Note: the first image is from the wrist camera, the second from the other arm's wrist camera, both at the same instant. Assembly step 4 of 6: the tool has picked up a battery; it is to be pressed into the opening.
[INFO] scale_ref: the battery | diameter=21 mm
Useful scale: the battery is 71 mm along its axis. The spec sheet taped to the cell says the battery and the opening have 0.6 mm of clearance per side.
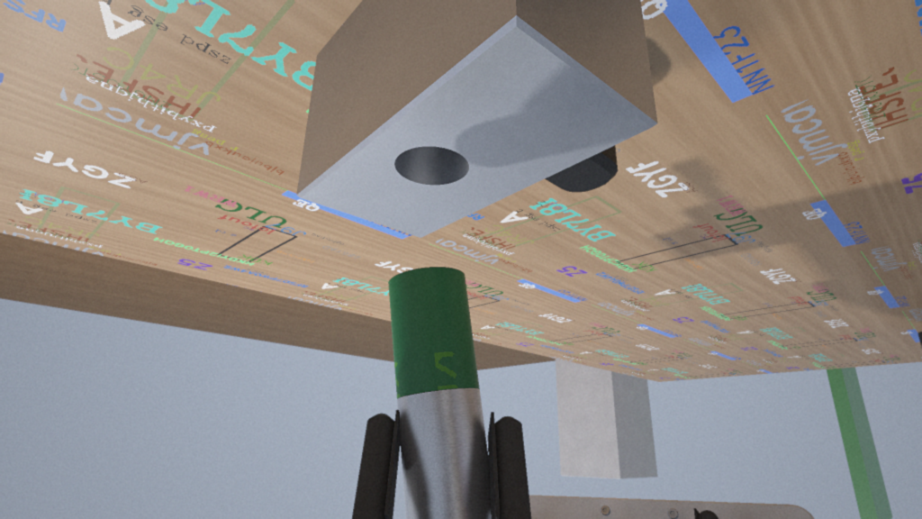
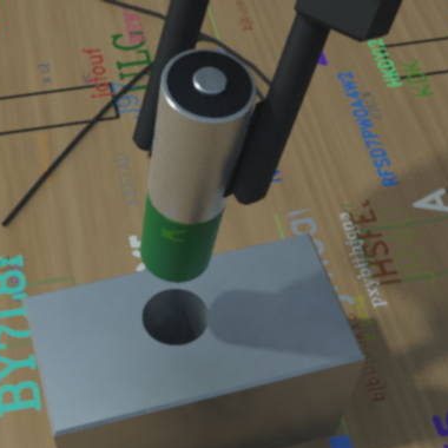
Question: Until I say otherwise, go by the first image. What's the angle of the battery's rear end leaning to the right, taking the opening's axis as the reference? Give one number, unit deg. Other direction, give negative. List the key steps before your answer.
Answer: Tip at (426, 278)
50 mm back along its center line: (447, 476)
If it were straight, that would be at (418, 478)
The difference has a component of 28.8 px to the right
At about 4.19 px/mm, that's 28.8 / 4.19 = 6.9 mm
Its rear end leans asin(6.9 / 50) = 8° that way, so its tip points to the left
Answer: 8
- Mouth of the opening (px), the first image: (431, 167)
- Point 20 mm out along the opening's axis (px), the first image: (429, 228)
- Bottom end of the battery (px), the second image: (175, 252)
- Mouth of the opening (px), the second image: (175, 316)
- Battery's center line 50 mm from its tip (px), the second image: (197, 142)
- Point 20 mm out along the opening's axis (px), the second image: (175, 282)
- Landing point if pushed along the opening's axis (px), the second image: (175, 315)
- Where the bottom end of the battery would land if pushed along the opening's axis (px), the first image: (431, 166)
